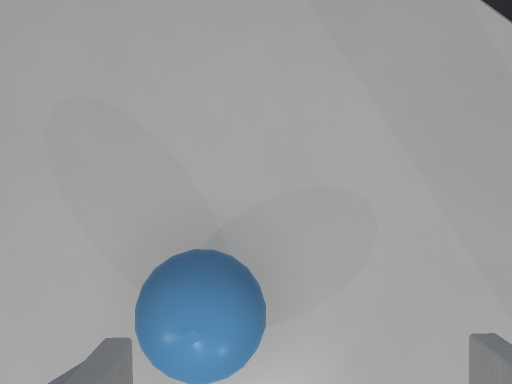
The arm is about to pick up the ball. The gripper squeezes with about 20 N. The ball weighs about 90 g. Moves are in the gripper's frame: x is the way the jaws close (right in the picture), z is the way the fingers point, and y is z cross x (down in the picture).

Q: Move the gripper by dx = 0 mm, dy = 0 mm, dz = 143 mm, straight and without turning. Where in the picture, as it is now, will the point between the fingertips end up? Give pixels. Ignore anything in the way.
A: [277, 261]

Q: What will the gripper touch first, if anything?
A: The ball
